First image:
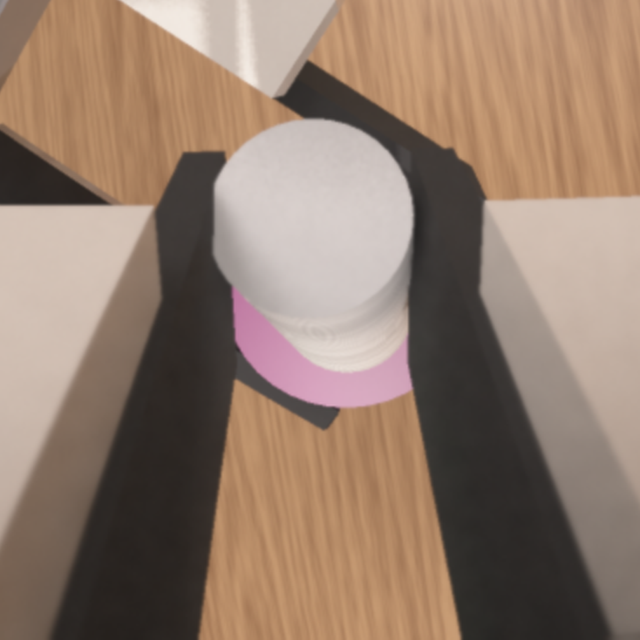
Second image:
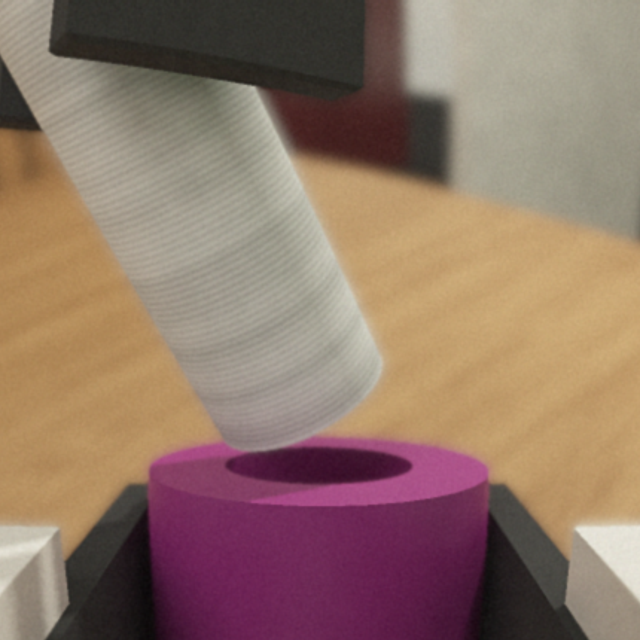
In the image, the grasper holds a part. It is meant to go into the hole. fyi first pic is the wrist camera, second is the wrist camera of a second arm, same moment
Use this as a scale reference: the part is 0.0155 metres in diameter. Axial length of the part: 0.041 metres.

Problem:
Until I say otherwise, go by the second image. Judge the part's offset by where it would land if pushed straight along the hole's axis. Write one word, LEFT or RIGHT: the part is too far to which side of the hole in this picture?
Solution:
LEFT

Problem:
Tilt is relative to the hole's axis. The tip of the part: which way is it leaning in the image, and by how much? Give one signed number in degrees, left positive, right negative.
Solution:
-24°

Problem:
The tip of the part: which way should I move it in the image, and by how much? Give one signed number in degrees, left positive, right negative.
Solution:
24°

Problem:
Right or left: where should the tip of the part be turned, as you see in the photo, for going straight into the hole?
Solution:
left

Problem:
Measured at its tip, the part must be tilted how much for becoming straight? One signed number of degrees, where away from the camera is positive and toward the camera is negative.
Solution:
-23°

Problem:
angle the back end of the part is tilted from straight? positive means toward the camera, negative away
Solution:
+23°

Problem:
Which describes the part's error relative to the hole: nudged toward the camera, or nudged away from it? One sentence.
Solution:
It's nudged toward the camera.
